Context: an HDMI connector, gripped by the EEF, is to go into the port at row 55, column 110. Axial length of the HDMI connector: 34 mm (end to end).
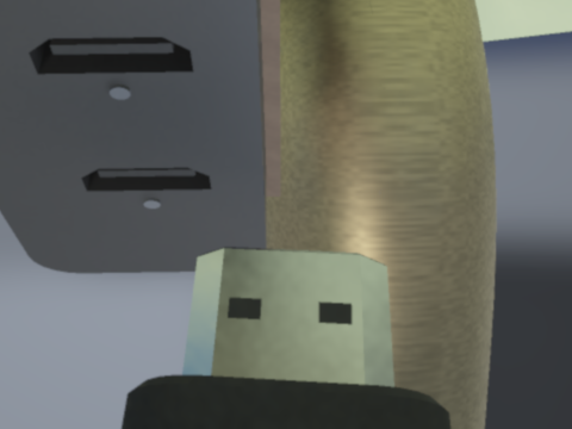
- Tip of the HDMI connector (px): (291, 260)
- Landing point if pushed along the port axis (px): (285, 61)
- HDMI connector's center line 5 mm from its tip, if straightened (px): (293, 333)

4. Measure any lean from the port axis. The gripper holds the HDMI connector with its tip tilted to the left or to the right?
The tip is tilted to the right.

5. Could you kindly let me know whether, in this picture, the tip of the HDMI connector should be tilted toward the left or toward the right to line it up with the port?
The tip should be tilted toward the left.

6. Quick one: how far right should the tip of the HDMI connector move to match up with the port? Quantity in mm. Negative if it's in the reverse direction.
-16.1
